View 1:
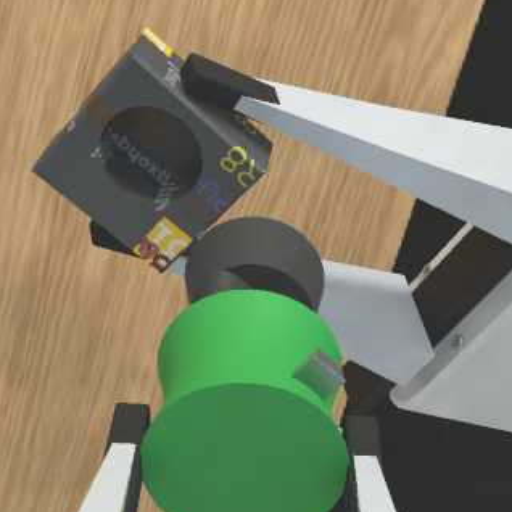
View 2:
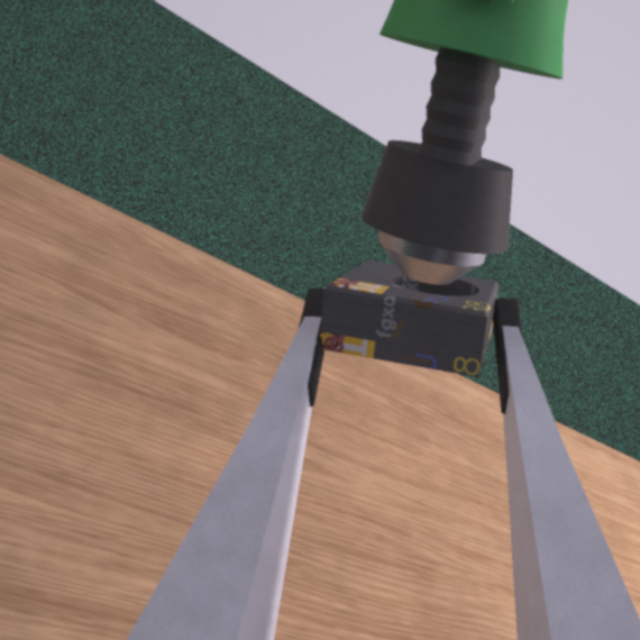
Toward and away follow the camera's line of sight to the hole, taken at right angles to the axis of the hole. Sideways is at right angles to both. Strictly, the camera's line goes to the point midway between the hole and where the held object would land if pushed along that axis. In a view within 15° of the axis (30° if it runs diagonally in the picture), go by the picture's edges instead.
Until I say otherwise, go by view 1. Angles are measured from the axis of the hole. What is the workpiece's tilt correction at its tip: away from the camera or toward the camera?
The tip needs 3° toward the camera.
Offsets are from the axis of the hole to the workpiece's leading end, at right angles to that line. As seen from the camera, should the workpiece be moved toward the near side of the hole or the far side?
near
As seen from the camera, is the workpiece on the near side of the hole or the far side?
far
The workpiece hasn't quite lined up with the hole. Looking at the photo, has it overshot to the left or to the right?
It has overshot to the right.
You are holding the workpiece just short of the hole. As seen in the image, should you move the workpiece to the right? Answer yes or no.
No
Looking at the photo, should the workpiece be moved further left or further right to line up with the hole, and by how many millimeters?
Further left, 29.6 mm
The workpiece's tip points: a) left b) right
a
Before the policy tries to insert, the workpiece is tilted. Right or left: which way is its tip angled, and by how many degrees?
Left, 4 degrees
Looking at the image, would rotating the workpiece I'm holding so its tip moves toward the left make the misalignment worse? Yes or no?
Yes
